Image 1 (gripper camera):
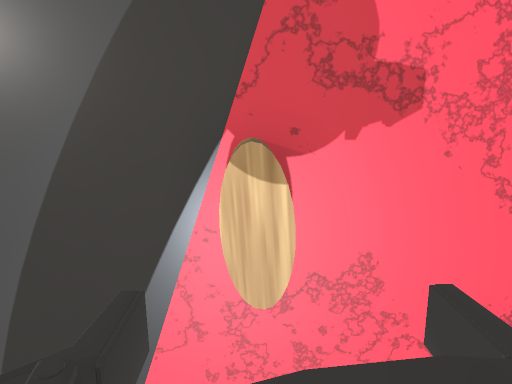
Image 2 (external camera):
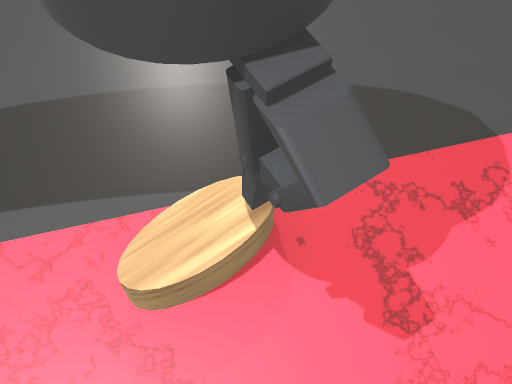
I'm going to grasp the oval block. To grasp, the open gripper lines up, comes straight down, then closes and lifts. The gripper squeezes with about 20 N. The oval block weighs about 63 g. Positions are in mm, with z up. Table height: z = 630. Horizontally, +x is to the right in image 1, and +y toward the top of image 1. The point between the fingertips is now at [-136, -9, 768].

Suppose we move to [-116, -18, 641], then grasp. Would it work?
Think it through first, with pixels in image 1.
Open fingertips: [235, 219] and [357, 217]
Their height above the table: 11 mm
Way in: a finger hits the oval block at [231, 215].
Answer: No
